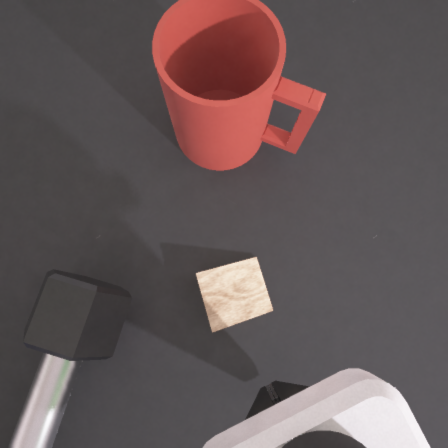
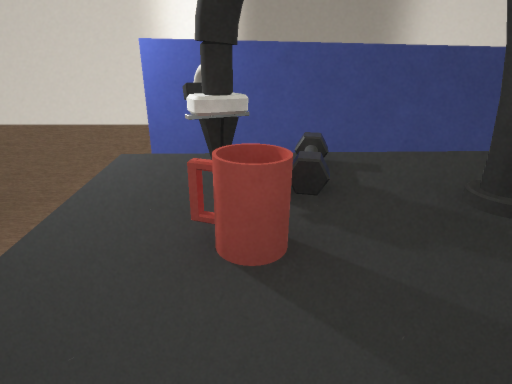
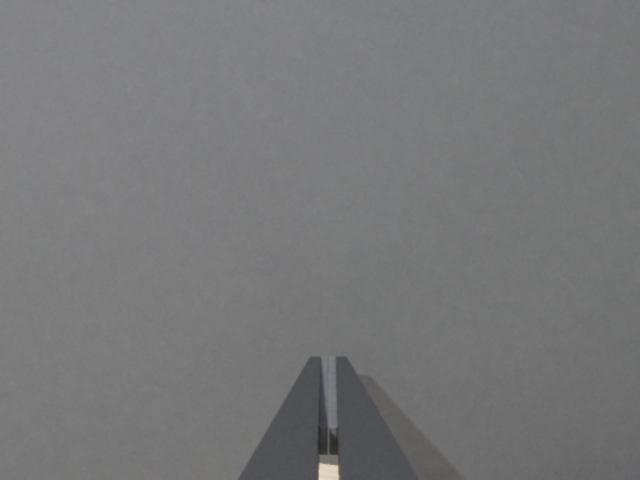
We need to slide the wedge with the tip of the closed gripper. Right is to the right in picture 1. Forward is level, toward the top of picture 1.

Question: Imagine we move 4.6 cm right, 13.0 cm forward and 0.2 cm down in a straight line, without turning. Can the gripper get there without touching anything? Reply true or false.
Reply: true
